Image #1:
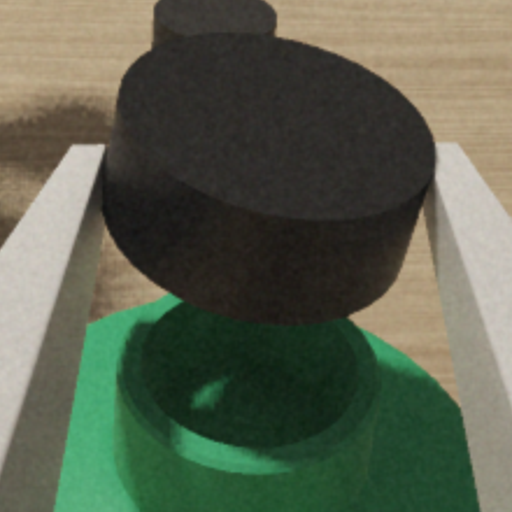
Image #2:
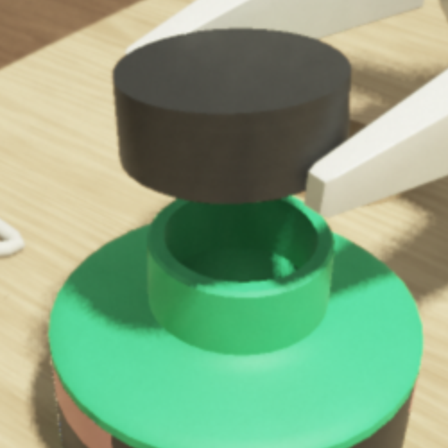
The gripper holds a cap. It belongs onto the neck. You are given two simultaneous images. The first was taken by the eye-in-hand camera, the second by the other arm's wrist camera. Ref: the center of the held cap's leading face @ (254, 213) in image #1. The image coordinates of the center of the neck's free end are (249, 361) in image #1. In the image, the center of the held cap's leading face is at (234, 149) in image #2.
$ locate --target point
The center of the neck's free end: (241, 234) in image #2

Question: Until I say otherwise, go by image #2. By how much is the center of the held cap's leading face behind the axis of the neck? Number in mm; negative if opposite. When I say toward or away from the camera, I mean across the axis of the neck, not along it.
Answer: -4.7

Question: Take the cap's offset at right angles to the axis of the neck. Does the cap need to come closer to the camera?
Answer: No.

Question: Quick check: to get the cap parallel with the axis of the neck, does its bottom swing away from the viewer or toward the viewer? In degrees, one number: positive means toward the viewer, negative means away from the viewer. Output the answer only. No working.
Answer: -6

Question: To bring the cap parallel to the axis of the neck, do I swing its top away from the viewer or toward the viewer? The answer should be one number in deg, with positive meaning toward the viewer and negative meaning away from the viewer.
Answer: 6

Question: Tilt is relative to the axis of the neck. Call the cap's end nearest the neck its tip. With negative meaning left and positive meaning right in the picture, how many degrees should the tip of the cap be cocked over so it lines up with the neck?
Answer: -4°

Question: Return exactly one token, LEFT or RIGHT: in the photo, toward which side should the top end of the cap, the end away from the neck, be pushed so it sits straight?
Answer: RIGHT

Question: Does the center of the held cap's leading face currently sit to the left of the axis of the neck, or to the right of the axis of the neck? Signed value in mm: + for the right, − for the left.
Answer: -2.4

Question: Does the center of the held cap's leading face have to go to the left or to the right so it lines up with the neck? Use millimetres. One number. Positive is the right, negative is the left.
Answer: 2.4
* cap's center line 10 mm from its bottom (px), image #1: (266, 163)
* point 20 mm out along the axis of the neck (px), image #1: (260, 263)
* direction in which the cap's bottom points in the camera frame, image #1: [-0.20, 0.88, 0.43]
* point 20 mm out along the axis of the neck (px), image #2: (244, 160)
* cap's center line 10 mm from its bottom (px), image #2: (232, 106)
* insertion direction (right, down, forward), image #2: [-0.02, 0.80, 0.61]
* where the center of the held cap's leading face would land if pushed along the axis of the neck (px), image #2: (230, 246)
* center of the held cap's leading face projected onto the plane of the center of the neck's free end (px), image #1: (241, 338)

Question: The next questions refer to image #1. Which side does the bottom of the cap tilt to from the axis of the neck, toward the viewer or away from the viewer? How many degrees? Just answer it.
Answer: 1 degree away

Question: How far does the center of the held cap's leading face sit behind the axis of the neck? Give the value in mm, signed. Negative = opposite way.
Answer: 5.0

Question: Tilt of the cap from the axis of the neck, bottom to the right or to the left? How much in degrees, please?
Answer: 7 degrees left

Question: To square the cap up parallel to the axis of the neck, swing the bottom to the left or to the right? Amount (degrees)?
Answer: 7 degrees right
